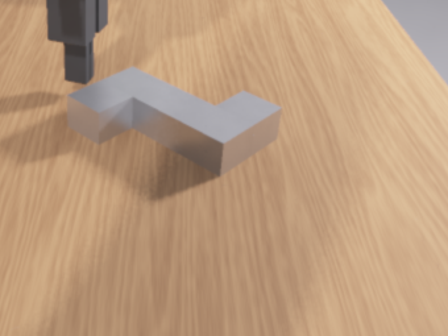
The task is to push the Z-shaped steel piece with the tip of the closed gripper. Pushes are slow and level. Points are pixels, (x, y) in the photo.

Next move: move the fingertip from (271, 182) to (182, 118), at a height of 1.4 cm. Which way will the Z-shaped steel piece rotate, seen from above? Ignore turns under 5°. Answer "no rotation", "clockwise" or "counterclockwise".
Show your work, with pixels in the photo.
In the photo, it goes mostly left.
The center of mass is at (172, 117). Projected to the push's height, it's at (173, 111).
The push's line passes through the center of mass.
Pushing left, through the center of mass, slides it with almost no turn.
Answer: no rotation
